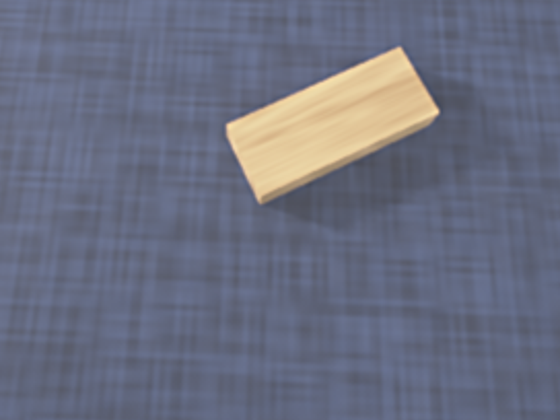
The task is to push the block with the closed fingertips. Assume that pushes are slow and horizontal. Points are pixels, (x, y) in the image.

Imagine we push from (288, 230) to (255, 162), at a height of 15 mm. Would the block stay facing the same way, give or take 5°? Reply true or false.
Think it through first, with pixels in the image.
In the image, it goes mostly up.
The center of mass is at (331, 124).
The push's line passes left of the center of mass.
Pushing up, left of the center of mass, turns it clockwise.
Answer: false
